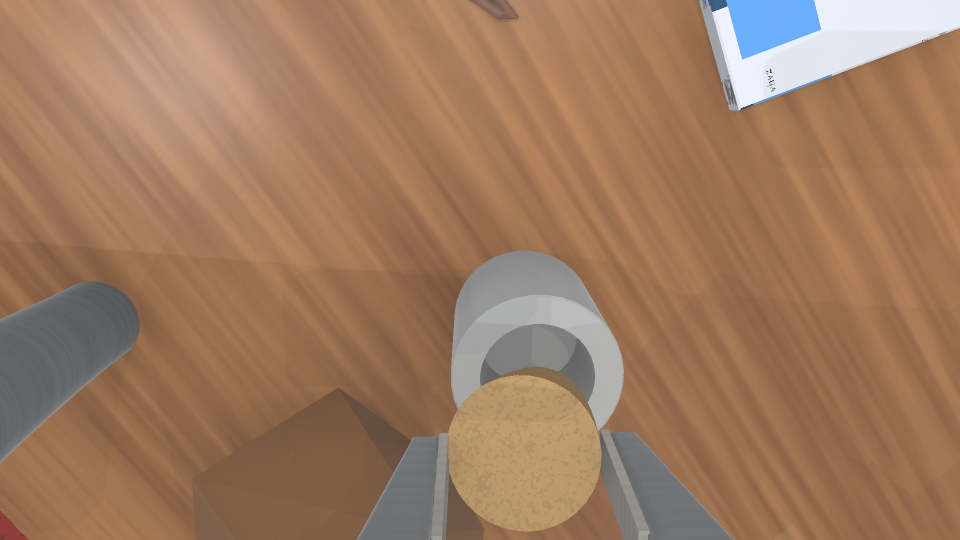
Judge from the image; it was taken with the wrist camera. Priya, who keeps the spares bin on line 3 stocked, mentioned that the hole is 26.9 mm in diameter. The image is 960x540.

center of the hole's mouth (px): (537, 378)
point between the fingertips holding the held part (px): (524, 449)
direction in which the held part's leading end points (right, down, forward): [0.15, 0.00, 0.99]
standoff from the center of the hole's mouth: 14 mm
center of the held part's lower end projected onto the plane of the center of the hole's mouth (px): (531, 394)
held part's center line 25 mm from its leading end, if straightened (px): (548, 481)
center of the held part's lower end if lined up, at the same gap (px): (543, 403)
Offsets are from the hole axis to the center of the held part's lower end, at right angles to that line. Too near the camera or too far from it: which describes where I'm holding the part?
Too far from it.
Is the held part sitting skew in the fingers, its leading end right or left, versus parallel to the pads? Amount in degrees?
right, 10°
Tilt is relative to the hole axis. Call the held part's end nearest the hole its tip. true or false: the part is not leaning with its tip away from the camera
false
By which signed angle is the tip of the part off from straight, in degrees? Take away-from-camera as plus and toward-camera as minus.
+17°
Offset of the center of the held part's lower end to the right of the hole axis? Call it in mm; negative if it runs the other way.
-2
